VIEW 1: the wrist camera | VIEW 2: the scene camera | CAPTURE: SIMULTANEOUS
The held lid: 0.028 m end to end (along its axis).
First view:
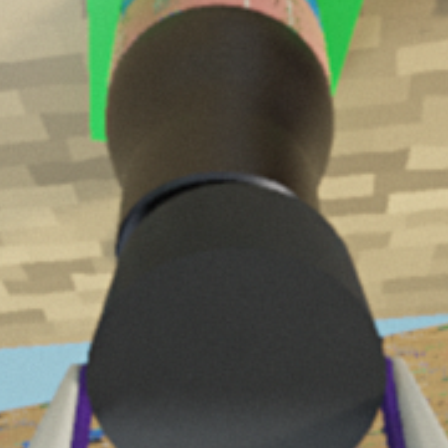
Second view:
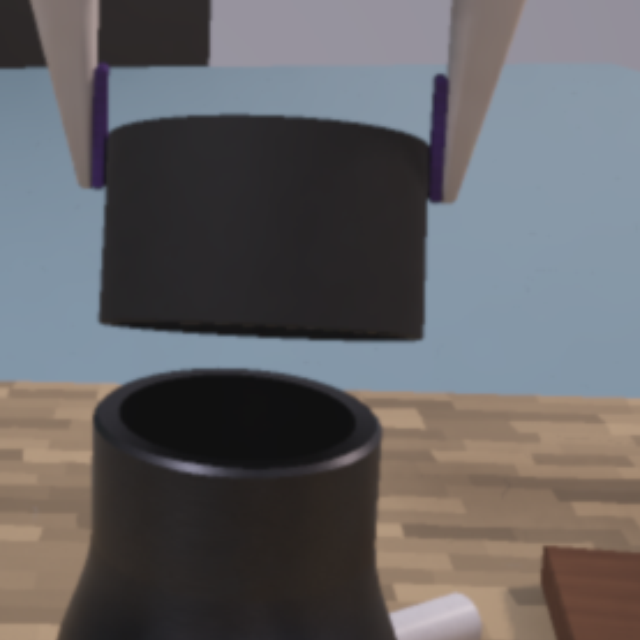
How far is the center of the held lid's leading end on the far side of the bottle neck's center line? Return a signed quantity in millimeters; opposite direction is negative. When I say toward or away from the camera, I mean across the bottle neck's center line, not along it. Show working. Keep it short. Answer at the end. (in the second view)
The second view: leading end at (258, 332), bottle neck at (236, 414)
The first view: leading end at (234, 307), bottle neck at (220, 264)
Let g be the gap along the axis, d the offset away from the second view's camera, and s the offset to the right in the second view
s ≈ 2.8 mm
In the second view it looks 12.1 mm out along the axis: 0.93 g + 0.36 d = 12.1
In the first view it looks 8.1 mm out along the axis: 0.7 g - 0.72 d - 0.03 s = 8.1
Solving: g = 12.6 mm, d = 0.9 mm
=> 0.9
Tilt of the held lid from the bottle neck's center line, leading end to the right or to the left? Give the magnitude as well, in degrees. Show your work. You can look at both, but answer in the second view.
Leading end at (258, 332)
20 mm back along its center line: (264, 197)
If it were straight, that would be at (264, 200)
The difference has a component of 0.5 px to the right
At about 6.88 px/mm, that's 0.5 / 6.88 = 0.1 mm
Its back end leans asin(0.1 / 20) = 0° that way
=> 0°
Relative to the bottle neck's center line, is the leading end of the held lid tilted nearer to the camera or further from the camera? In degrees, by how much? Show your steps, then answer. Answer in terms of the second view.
If it were straight, the held lid would be seen about 72° from end-on
It's seen about 92° from end-on
Its back end leans 92 - 72 = 20° further from the camera, so its leading end points nearer to the camera
=> Nearer, 20°
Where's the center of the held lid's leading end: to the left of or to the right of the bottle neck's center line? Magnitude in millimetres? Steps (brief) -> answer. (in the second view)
Leading end at (258, 332), bottle neck at (236, 414)
Gap along the axis ≈ 12.6 mm
Pushed straight on, it lands at (255, 413)
Its miss has a component of 19.3 px to the right
Scale that way ≈ 6.77 px/mm
Offset = 19.3 / 6.77 = 2.9 mm
=> Right, 2.9 mm
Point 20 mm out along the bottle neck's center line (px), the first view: (220, 340)
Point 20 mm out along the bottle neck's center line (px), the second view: (241, 285)
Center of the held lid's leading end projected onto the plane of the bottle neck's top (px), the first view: (233, 260)
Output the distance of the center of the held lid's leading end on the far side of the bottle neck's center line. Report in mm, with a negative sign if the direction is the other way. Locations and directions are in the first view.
-0.9
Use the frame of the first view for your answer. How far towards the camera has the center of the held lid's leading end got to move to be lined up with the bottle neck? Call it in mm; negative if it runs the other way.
-0.9
